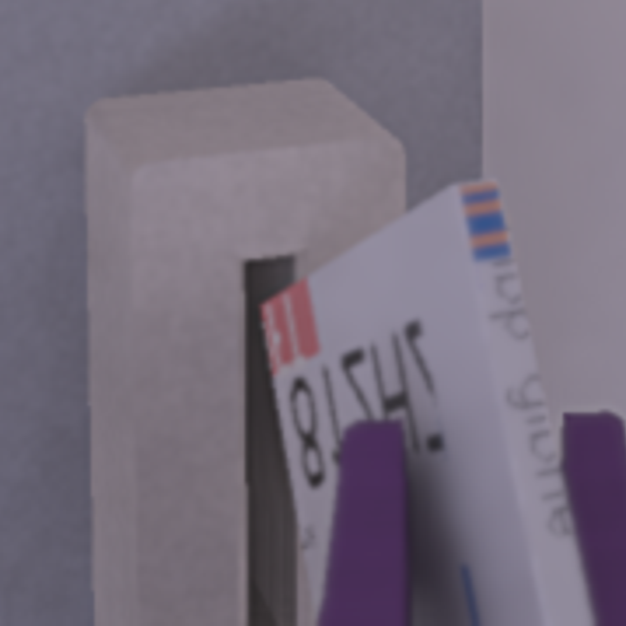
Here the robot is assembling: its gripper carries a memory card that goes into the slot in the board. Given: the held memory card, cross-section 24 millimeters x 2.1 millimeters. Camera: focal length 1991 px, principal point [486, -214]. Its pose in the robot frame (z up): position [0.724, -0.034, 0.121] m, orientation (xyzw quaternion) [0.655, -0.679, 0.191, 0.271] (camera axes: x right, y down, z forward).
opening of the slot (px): [273, 468]
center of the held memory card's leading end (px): [316, 524]
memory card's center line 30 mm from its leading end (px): [519, 473]
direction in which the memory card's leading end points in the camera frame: [-0.36, 0.39, 0.85]
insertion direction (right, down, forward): [-0.37, -0.11, 0.92]
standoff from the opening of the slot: 7 mm
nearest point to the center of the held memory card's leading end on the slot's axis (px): [309, 523]
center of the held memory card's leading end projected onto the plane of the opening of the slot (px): [281, 468]
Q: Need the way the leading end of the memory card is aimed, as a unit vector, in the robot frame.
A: [-0.49, -0.22, -0.85]
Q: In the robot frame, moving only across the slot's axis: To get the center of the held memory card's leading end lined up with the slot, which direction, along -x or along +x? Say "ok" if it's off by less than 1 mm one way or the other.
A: ok
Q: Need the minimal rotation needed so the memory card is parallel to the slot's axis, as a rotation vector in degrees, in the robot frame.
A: [-2, -28, 8]
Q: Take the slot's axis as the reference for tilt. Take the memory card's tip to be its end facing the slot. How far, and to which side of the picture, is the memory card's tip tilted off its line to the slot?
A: 2° to the left
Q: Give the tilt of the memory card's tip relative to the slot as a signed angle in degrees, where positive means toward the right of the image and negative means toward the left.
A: -2°
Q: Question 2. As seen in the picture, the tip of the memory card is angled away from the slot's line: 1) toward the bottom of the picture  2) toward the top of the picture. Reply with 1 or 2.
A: 1
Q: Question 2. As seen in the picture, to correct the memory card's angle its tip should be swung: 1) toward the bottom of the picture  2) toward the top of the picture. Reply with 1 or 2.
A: 2
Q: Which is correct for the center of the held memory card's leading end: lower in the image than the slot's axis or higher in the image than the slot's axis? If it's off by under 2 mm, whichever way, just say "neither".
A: neither
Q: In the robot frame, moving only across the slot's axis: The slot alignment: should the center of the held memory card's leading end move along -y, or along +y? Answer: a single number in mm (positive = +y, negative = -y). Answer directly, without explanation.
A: 0
